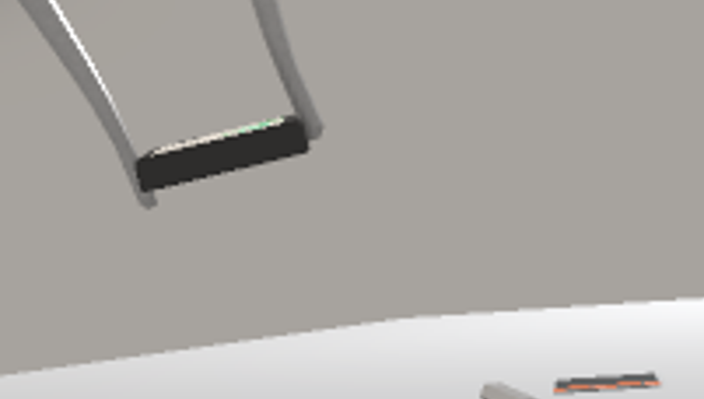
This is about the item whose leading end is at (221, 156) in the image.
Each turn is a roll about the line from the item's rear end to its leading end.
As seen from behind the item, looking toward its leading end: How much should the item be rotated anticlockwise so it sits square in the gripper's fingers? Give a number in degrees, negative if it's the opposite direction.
-9
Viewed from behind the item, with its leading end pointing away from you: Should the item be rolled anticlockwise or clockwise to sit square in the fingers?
clockwise
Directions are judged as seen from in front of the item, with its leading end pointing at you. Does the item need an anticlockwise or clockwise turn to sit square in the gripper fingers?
anticlockwise
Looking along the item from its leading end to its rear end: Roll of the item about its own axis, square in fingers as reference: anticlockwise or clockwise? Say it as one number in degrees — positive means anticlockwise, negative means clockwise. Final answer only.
-9
